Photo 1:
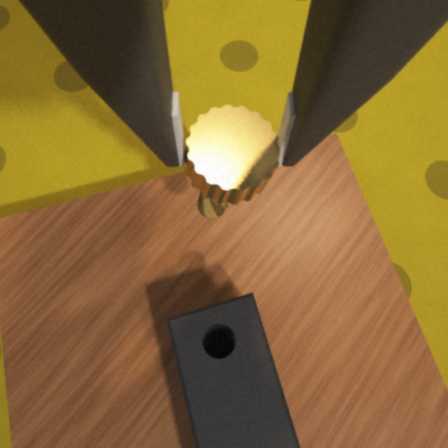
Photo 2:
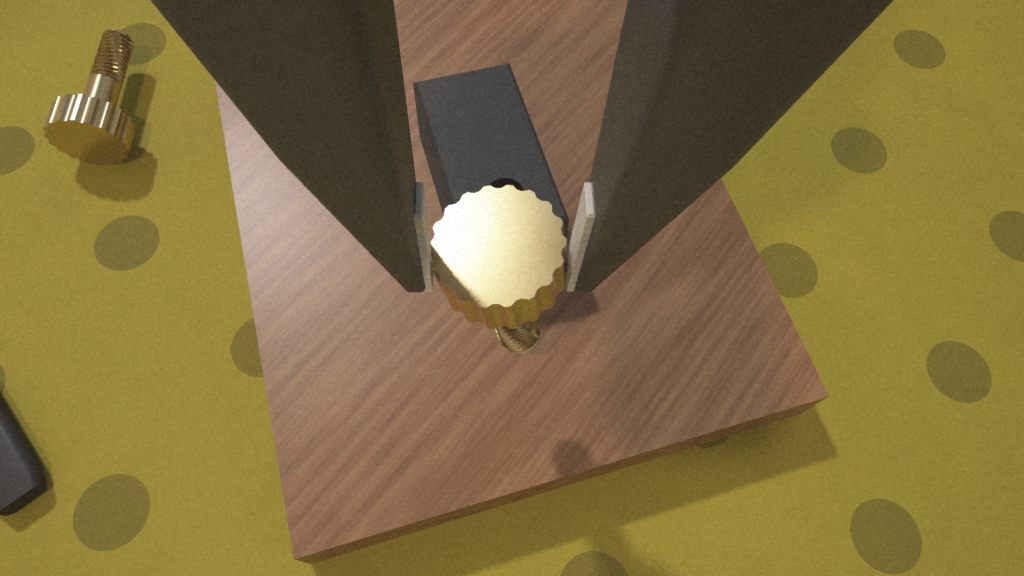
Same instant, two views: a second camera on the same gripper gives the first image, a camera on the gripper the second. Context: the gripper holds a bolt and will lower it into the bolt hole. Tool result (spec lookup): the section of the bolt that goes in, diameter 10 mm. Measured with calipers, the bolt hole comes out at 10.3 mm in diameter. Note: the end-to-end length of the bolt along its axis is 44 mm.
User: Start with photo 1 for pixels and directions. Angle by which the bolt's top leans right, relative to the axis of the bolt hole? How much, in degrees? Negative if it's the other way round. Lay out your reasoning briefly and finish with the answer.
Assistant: Lower end at (211, 205)
30 mm back along its center line: (225, 168)
If it were straight, that would be at (210, 167)
The difference has a component of 15.4 px right
At about 3.65 px/mm, that's 15.4 / 3.65 = 4.2 mm
Its top leans asin(4.2 / 30) = 8° that way, so its lower end points left
Answer: +8

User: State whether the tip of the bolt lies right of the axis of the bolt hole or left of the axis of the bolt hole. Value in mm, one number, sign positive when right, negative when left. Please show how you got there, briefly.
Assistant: Lower end at (211, 205), bolt hole at (219, 340)
Gap along the axis ≈ 6.7 mm
Pushed straight in, it lands at (211, 212)
Its miss has a component of 10.0 px left
Scale that way ≈ 3.08 px/mm
Offset = 10.0 / 3.08 = 3.2 mm
Answer: -3.2

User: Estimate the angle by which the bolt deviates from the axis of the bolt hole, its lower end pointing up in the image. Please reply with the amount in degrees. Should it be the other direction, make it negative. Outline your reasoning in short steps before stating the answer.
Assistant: Lower end at (211, 205)
30 mm back along its center line: (225, 168)
If it were straight, that would be at (210, 167)
The difference has a component of 0.0 px down in the image
At about 3.33 px/mm, that's 0.0 / 3.33 = 0.0 mm
Its top leans asin(0.0 / 30) = 0° that way
Answer: 0

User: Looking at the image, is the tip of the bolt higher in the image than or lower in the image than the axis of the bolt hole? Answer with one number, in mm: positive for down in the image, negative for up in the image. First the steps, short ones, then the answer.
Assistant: Lower end at (211, 205), bolt hole at (219, 340)
Gap along the axis ≈ 6.7 mm
Pushed straight in, it lands at (211, 212)
Its miss has a component of 128.4 px up in the image
Scale that way ≈ 3.09 px/mm
Offset = 128.4 / 3.09 = 41.6 mm
Answer: -41.6
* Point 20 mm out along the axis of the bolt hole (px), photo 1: (219, 334)
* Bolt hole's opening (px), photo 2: (505, 194)
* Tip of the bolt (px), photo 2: (519, 334)
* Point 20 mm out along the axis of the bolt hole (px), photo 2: (508, 148)
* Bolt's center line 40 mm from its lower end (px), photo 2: (499, 253)
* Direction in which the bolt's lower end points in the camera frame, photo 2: [0.10, 0.42, 0.90]
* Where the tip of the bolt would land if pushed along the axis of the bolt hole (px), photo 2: (518, 344)
